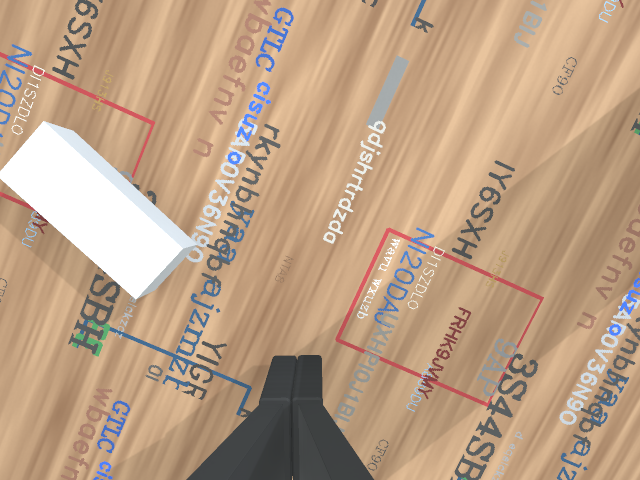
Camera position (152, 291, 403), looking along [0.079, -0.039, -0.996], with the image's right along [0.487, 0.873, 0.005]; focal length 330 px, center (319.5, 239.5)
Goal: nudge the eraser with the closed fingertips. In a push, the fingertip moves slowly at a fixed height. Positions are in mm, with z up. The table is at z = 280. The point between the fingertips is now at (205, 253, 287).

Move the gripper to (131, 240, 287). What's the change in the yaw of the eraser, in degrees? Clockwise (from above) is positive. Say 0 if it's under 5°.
-20

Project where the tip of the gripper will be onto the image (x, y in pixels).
(161, 231)

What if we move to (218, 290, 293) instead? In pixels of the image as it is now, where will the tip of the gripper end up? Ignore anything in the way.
(409, 379)
